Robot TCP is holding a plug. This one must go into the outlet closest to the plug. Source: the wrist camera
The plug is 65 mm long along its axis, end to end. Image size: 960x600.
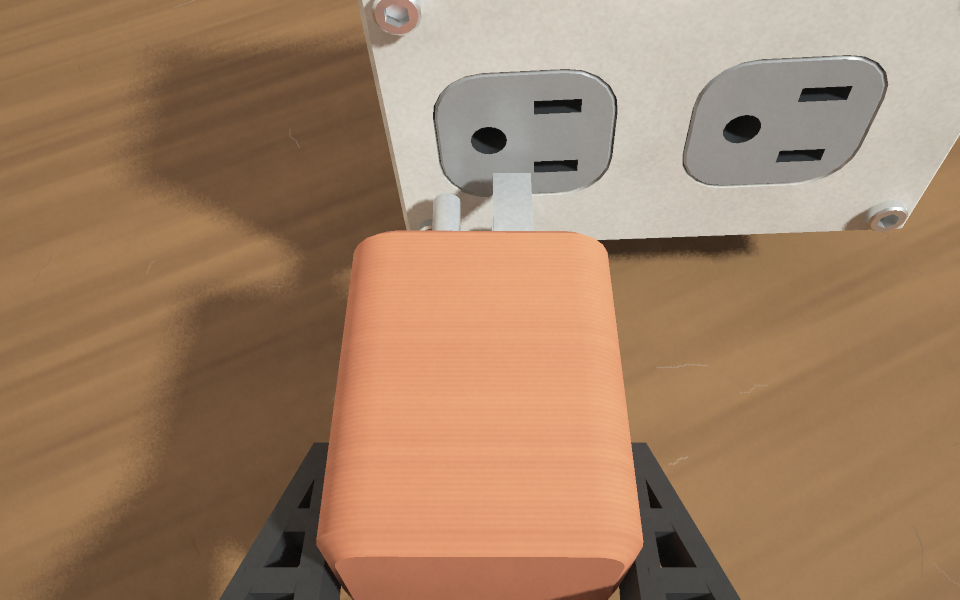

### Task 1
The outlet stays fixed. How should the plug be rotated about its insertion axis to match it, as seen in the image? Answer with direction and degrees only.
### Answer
counterclockwise 3 degrees
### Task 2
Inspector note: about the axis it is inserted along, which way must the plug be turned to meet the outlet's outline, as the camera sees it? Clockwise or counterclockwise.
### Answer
counterclockwise
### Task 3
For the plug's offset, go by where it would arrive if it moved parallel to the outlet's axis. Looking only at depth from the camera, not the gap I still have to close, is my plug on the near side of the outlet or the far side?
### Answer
It's on the far side.
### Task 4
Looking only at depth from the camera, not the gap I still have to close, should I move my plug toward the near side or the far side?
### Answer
Toward the near side.
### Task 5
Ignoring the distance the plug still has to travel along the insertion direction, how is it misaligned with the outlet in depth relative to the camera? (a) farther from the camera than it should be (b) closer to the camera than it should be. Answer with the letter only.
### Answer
a
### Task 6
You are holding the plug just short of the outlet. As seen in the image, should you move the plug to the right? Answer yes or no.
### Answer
Yes
